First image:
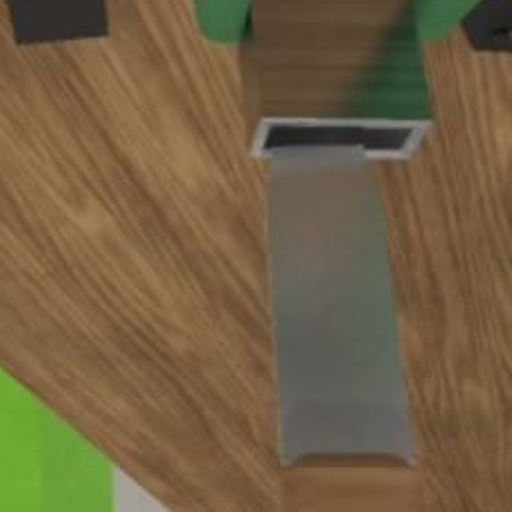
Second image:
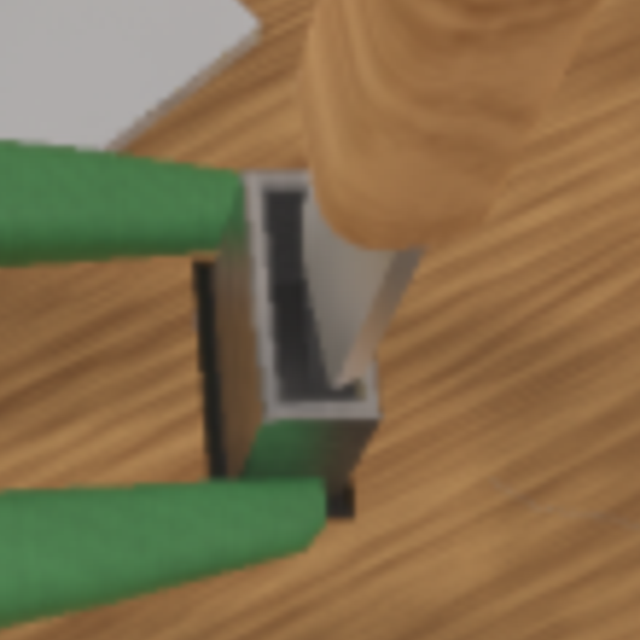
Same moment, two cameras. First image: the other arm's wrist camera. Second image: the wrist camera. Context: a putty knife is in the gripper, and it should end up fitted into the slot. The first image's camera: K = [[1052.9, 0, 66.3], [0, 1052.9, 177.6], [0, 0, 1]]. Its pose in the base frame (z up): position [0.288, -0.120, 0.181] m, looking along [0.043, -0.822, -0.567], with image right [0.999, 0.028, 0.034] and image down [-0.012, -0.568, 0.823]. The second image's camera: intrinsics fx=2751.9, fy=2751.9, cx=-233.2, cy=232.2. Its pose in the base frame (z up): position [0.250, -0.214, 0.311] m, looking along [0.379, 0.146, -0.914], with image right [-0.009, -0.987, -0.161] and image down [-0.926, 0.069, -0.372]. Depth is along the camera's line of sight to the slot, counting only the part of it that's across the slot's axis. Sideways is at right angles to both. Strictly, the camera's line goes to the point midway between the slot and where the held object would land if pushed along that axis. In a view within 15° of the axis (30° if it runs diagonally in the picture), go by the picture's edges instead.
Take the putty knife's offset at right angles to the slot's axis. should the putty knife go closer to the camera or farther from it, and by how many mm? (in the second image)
farther from the camera, 2.3 mm

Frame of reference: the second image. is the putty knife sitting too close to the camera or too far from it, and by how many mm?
too close to the camera, 2.3 mm

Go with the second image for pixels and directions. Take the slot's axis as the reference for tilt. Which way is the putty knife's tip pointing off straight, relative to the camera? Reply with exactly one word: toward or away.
away

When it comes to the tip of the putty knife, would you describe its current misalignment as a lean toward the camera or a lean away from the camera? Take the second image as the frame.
Away

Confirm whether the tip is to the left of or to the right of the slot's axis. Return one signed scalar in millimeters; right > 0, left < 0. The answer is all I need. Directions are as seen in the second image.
1.6

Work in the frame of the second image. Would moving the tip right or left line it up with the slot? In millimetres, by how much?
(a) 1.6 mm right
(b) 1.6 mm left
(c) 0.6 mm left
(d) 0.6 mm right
b

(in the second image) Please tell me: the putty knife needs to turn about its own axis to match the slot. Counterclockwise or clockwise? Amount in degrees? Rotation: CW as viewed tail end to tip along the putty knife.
7° clockwise

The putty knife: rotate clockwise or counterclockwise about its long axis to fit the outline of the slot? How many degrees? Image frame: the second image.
7° clockwise
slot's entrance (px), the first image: [338, 141]
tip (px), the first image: [316, 147]
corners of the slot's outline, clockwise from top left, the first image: [273, 128], [415, 130], [401, 154], [264, 152]
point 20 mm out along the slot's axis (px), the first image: [359, 291]
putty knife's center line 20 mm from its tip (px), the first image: [330, 296]
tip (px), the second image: [321, 319]
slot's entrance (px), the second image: [312, 289]
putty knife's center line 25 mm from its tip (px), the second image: [362, 218]
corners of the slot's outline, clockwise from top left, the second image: [265, 187], [339, 185], [359, 394], [283, 397]
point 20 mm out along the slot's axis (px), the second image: [349, 198]
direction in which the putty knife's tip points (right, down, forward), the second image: [0.08, 0.31, 0.95]
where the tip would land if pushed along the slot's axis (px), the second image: [320, 322]
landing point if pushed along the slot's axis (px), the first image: [315, 142]
